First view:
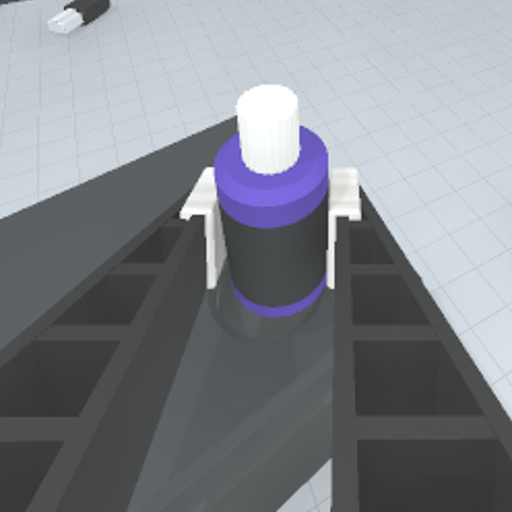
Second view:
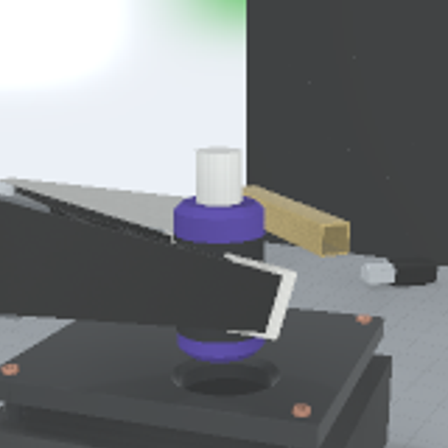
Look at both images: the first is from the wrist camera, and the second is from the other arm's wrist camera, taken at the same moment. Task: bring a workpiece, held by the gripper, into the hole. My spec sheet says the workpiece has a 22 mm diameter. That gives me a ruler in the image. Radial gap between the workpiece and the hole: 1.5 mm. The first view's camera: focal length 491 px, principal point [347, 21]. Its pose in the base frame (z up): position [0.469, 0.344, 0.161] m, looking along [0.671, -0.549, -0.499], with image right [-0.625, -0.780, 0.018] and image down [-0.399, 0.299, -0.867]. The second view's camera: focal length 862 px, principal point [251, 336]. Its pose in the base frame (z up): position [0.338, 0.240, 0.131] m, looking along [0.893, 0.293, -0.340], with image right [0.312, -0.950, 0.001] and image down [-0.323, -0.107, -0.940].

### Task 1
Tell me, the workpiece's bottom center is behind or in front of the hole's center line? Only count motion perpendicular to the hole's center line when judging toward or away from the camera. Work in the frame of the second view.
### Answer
in front
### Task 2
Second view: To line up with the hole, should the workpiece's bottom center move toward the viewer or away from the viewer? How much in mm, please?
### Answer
away, 6 mm
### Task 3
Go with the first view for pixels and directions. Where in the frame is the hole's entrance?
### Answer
[267, 280]
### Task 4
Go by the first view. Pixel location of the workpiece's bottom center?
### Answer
[281, 273]
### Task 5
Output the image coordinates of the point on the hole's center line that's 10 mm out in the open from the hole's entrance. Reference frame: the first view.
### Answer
[264, 254]
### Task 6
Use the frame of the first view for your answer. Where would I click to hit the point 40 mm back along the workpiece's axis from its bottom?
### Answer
[270, 144]
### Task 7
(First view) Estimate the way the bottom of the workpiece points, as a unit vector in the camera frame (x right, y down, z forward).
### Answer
[-0.02, 0.87, 0.50]
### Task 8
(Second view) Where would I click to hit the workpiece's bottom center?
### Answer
[221, 349]
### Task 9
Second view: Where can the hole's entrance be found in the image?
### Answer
[226, 373]
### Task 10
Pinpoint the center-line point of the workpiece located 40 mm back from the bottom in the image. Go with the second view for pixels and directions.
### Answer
[219, 192]
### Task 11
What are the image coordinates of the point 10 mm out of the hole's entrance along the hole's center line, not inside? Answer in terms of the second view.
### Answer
[225, 338]
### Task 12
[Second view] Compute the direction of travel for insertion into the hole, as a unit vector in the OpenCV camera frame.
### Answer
[0.00, 0.94, 0.34]
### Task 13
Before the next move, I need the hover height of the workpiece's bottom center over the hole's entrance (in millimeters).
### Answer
9 mm
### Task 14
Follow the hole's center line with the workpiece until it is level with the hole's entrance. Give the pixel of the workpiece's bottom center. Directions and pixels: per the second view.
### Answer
[221, 382]
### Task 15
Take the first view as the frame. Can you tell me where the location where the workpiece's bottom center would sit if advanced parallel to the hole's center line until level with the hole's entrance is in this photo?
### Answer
[282, 296]
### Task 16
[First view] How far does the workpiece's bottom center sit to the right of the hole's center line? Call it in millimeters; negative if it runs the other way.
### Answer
3
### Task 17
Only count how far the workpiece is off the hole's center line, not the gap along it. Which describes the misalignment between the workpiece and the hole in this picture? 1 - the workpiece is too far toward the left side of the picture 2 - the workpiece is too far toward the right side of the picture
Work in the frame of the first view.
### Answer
2
